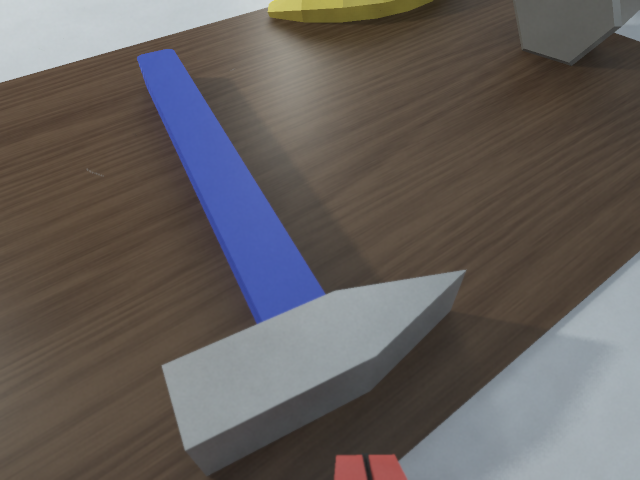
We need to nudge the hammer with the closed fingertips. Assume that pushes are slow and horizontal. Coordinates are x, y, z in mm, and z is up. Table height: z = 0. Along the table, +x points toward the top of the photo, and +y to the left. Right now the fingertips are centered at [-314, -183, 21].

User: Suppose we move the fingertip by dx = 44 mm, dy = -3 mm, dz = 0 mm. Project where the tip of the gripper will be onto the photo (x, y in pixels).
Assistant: [365, 319]

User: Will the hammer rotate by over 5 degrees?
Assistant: Yes.
